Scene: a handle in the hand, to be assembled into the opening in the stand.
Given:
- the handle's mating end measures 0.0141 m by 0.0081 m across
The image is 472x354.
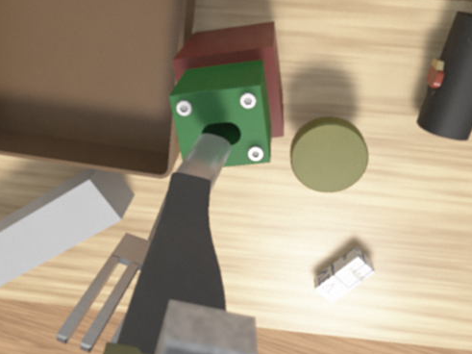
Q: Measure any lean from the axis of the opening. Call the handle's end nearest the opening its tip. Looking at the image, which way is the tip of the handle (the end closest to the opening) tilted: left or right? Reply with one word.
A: right

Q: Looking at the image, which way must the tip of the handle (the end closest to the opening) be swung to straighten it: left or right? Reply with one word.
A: left

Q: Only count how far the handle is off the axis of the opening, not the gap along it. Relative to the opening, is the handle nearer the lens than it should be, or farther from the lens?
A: Farther

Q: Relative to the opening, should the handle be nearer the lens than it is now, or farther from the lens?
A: Nearer

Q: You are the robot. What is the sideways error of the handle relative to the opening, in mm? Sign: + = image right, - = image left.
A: -1.2 mm

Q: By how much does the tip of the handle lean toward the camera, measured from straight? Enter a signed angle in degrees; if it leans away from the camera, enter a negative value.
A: 2°

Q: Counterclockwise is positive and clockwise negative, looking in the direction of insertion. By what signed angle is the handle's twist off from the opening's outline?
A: -24°

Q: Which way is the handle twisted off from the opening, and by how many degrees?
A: Clockwise, 24°
